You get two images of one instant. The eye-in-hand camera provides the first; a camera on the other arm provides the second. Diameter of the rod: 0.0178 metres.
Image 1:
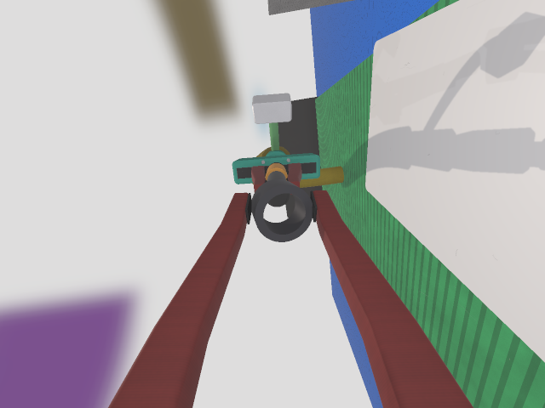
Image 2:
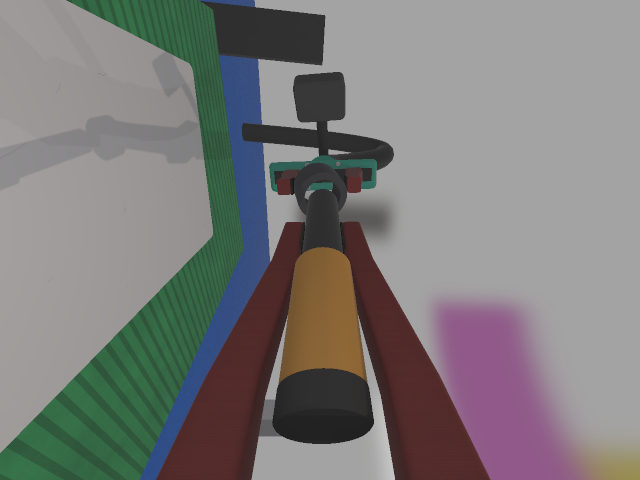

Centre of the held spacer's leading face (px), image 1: (277, 205)
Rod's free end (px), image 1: (277, 195)
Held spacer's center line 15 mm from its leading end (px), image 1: (283, 212)
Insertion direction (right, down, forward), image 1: [-0.01, -0.30, 0.95]
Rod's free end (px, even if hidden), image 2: (322, 201)
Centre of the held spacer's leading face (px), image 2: (322, 197)
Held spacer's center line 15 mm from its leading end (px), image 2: (318, 188)
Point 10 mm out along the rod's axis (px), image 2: (322, 194)
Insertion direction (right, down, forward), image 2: [0.01, 0.58, -0.81]
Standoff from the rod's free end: 11.7 mm
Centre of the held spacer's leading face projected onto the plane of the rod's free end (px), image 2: (322, 205)
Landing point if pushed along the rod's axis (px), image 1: (277, 200)

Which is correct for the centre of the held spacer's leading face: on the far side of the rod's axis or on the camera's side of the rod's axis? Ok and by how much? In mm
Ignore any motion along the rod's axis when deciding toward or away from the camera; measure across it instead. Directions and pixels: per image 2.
Far side, 3.0 mm

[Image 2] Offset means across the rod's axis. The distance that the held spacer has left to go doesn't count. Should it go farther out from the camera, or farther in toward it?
Farther in toward the camera, 3.0 mm.

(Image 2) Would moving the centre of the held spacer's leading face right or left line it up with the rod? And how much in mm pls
Left, 0.2 mm

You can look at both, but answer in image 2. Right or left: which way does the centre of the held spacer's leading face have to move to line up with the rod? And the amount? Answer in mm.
Left, 0.2 mm

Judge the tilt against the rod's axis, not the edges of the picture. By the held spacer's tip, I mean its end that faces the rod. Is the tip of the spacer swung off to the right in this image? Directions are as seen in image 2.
Yes.

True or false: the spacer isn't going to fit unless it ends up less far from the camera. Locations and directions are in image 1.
True

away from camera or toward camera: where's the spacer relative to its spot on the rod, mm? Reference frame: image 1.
away from camera, 3.0 mm
